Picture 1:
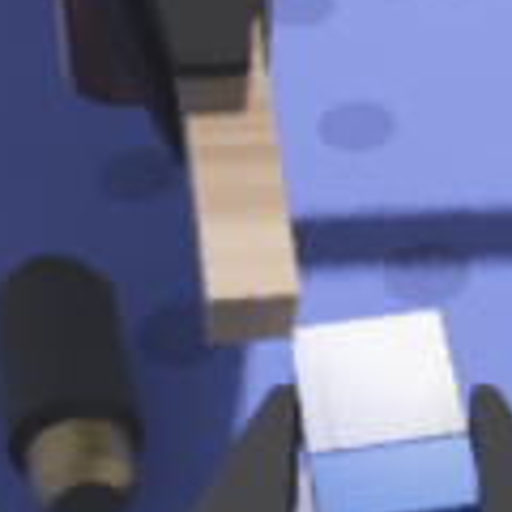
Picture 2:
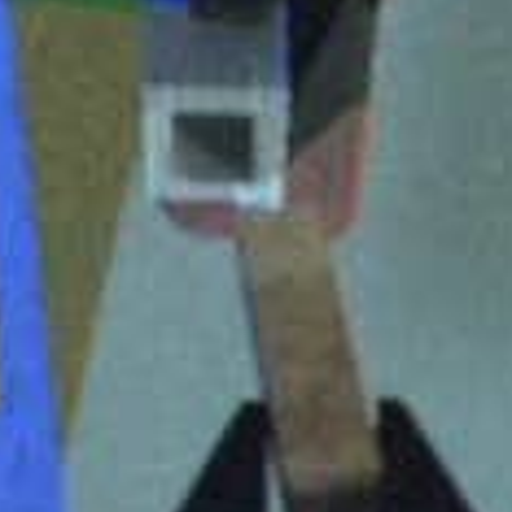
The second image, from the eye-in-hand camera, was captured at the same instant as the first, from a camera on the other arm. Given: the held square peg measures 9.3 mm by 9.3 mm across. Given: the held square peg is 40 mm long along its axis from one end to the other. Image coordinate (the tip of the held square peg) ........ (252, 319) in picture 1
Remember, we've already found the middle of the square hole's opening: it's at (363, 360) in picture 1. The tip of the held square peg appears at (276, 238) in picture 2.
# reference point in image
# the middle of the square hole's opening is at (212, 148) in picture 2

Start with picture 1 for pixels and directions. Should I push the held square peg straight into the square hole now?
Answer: Not yet. Swing the held square peg's tail end 6.8° away from the camera, pivoting on its tip. Twist it 5.0° clockwise, as seen from its tail end. Shift the held square peg 10.9 mm right and 8.4 mm away from the camera. Then slide it straight in.
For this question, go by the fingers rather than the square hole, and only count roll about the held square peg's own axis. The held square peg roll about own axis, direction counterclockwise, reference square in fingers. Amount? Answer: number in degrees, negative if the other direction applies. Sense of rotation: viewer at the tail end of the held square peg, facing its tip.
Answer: 0.0
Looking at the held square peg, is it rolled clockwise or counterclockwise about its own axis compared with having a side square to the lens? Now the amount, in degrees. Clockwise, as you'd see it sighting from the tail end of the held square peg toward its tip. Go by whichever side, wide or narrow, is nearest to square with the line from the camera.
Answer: counterclockwise, 6.1°
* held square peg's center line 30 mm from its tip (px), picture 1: (222, 94)
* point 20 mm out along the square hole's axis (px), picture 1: (335, 222)
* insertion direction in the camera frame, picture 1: [0.17, 0.82, -0.55]
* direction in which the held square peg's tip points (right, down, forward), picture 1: [0.16, 0.88, -0.44]
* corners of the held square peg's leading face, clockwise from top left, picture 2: (234, 213), (316, 203), (317, 261), (238, 271)
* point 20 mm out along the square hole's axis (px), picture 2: (211, 278)
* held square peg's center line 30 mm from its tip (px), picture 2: (320, 440)
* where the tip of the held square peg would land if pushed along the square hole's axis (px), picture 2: (276, 227)
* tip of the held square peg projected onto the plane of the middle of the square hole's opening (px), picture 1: (254, 333)
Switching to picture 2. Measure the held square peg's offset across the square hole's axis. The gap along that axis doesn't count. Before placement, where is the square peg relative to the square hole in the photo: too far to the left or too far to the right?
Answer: It's too far to the right.
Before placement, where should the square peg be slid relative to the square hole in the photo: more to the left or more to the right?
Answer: It should be slid more to the left.
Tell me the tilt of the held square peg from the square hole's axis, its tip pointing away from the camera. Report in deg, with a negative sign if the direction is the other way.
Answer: 0.0
